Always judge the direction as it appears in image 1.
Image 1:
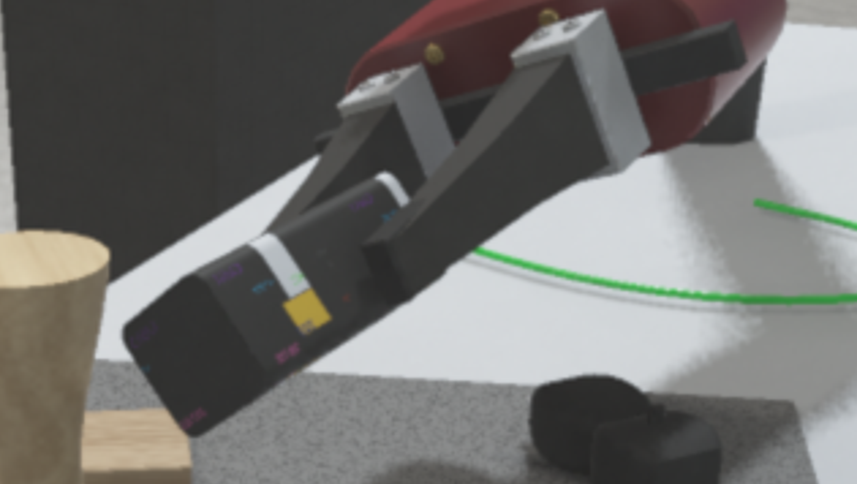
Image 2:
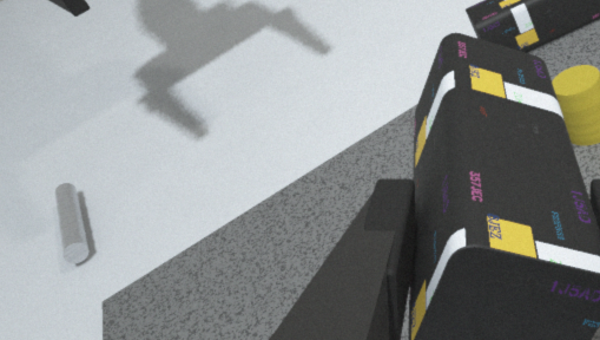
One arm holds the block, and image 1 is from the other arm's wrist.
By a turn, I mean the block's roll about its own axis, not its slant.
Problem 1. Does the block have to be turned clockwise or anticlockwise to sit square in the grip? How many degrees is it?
Clockwise, 20°
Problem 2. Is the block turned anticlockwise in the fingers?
Yes
